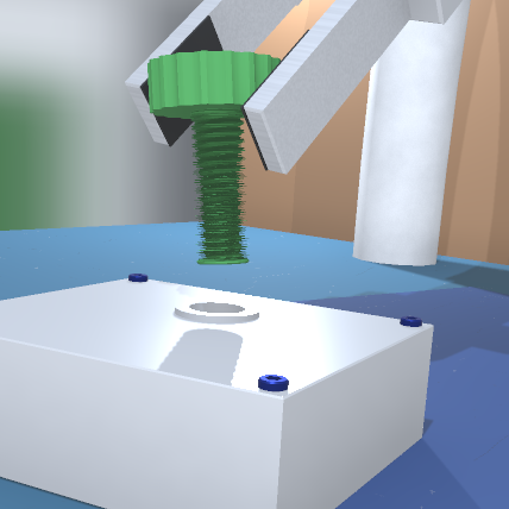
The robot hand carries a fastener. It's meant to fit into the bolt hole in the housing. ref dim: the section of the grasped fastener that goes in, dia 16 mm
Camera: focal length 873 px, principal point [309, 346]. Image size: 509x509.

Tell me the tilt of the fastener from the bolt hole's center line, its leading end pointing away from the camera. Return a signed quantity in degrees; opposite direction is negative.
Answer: -5.2
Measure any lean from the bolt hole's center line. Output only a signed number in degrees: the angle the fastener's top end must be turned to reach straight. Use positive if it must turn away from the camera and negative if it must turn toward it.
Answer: -5.2
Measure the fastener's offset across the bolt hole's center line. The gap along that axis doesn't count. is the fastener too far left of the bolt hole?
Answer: no
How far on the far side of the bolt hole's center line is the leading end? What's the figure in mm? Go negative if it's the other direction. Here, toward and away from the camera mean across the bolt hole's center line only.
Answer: 1
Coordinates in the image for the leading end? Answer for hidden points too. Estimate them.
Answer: [223, 263]
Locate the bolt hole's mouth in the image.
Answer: [217, 307]
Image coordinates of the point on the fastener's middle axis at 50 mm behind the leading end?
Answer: [216, 89]
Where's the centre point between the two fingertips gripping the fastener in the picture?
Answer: [203, 128]
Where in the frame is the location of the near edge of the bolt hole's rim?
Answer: [217, 313]
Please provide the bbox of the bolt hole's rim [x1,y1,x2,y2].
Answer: [189, 302, 245, 313]
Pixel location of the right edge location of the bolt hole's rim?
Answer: [245, 309]
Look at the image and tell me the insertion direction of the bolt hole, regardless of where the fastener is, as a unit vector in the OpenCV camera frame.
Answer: [-0.07, 0.97, 0.23]
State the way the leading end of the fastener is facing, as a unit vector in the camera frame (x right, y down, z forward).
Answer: [0.02, 0.99, 0.15]
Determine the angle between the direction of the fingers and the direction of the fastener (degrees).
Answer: 48.1°
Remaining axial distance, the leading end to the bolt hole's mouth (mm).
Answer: 13 mm
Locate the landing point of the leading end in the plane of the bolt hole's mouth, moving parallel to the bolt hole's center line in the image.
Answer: [221, 307]
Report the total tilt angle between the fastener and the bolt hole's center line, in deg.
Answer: 7.2°
